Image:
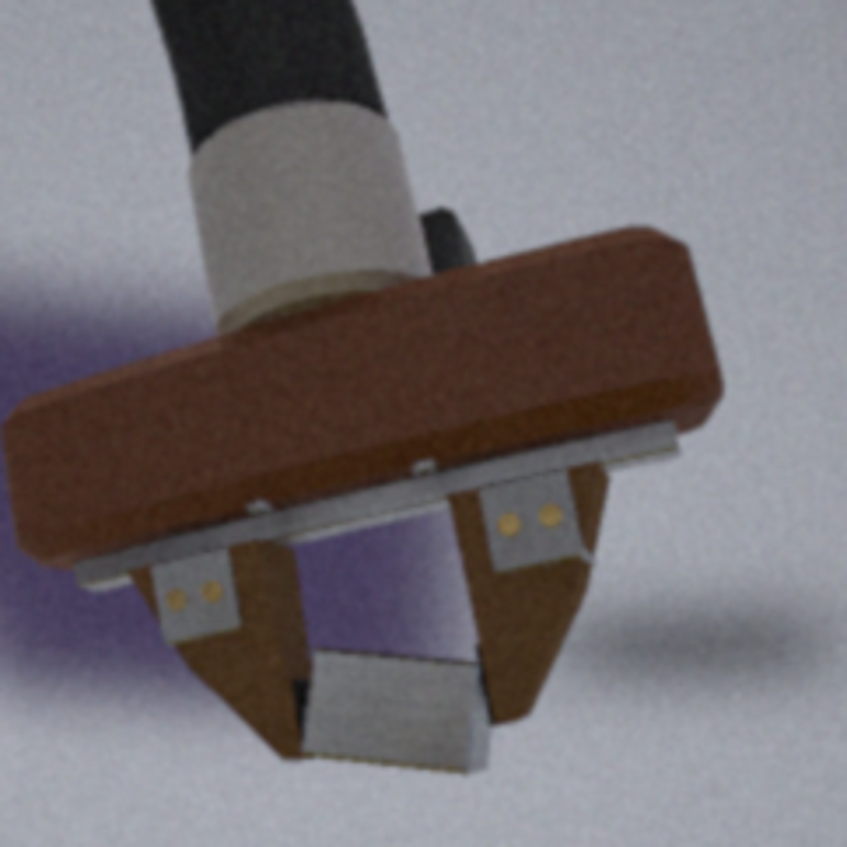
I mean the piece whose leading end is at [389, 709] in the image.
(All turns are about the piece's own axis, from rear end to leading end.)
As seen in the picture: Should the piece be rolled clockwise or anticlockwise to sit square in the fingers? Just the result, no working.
Anticlockwise

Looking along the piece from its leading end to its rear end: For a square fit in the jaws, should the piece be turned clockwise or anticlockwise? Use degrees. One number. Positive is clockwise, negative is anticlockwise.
-16

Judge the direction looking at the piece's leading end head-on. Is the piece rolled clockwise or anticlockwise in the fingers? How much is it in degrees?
Clockwise, 16 deg
